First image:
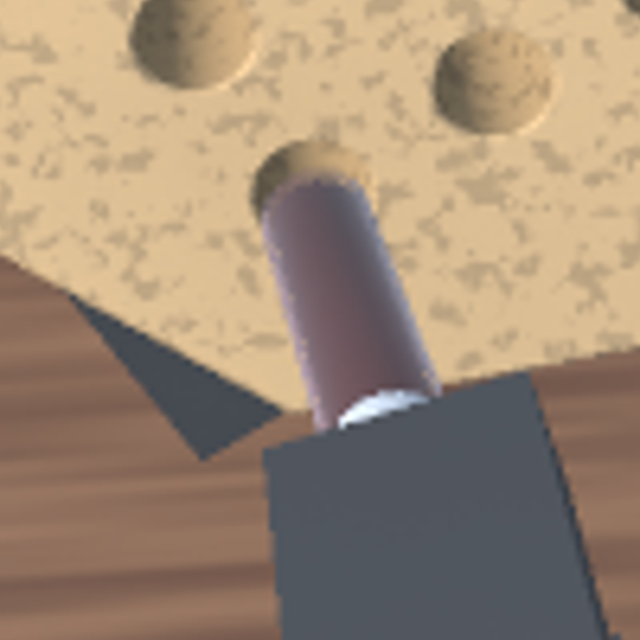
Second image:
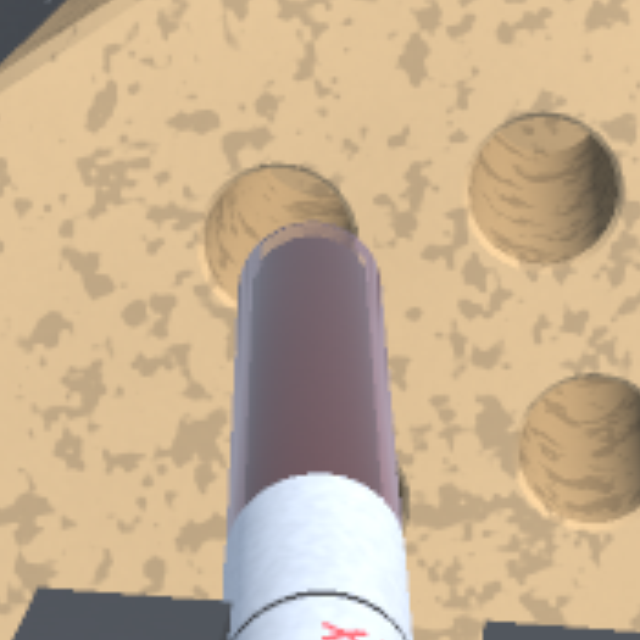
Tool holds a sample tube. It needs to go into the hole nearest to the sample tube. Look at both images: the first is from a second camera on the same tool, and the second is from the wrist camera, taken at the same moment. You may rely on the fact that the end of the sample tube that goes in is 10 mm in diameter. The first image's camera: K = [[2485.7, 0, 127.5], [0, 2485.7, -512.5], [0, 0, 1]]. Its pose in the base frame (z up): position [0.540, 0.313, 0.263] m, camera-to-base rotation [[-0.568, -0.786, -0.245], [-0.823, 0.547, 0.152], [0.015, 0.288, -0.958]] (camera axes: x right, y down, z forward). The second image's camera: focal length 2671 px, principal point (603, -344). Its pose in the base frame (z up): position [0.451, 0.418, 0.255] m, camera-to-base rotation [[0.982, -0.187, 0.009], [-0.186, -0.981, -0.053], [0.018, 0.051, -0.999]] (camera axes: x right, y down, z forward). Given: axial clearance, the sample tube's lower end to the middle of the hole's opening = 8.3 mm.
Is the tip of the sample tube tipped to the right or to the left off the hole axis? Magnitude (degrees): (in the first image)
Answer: Left, 5°

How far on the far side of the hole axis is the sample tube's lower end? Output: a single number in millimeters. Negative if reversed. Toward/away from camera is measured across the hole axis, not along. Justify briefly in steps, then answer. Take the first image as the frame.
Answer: The first image: tip at (315, 216), hole at (313, 195)
The second image: tip at (309, 284), hole at (277, 243)
Let g be the gap along the axis, d the offset away from the first image's camera, and s the offset to the right in the first image
s ≈ -0.2 mm
In the first image it looks 1.9 mm out along the axis: 0.54 g + 0.84 d = 1.9
In the second image it looks 3.1 mm across the axis (right is positive): -0.99 d + 0.11 s = 3.1
Solving: g = 8.4 mm, d = -3.2 mm
Answer: -3.2

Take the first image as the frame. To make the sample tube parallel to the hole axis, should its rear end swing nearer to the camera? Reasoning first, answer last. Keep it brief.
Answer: Tip at (315, 216)
30 mm back along its center line: (373, 389)
If it were straight, that would be at (349, 436)
The difference has a component of 39.9 px nearer to the camera
At about 10.93 px/mm, that's 39.9 / 10.93 = 3.7 mm
Its rear end leans asin(3.7 / 30) = 7° that way, so its tip points further from the camera
Answer: No
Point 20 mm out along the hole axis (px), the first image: (334, 326)
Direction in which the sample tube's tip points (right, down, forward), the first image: [-0.07, -0.16, 0.98]
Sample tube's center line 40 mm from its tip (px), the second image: (315, 563)
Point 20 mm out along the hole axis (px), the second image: (246, 325)
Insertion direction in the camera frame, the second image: [-0.02, -0.05, 1.00]
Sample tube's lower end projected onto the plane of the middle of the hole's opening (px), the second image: (320, 251)
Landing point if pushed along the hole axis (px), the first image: (307, 165)

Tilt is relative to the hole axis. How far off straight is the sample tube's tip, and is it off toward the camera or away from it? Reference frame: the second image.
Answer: 4°, toward the camera

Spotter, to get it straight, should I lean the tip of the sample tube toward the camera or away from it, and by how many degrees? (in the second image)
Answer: Away from the camera, 4°
